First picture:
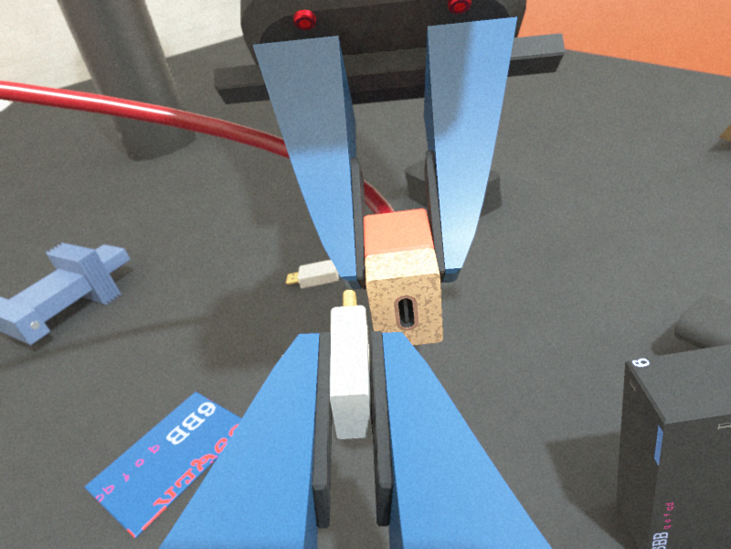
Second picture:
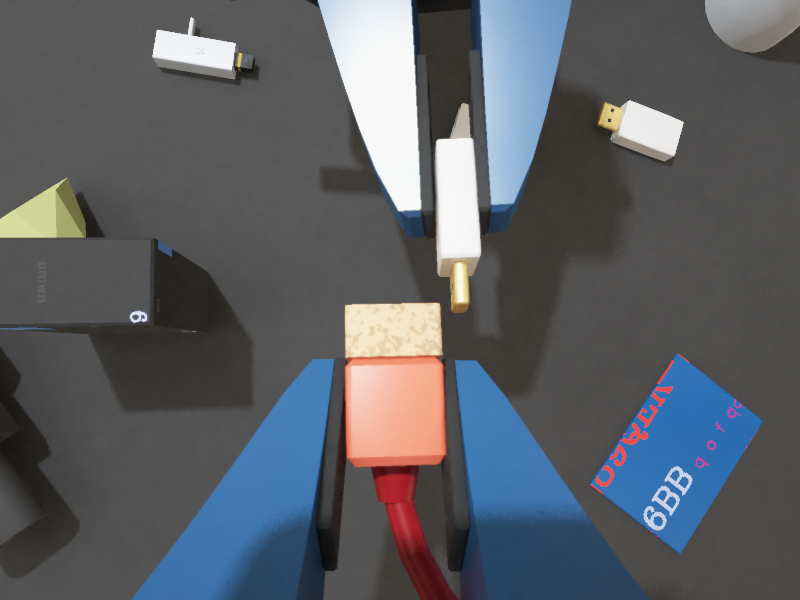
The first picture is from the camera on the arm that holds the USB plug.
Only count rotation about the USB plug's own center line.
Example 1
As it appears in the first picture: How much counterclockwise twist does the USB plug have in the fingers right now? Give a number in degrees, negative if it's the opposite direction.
+4
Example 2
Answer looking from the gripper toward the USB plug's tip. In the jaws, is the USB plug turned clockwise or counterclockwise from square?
counterclockwise
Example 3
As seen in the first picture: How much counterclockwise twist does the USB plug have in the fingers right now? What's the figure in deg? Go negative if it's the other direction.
+4
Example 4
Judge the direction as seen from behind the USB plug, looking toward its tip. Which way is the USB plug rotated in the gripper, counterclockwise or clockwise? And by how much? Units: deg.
4° counterclockwise
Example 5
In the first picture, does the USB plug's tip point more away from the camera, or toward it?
away
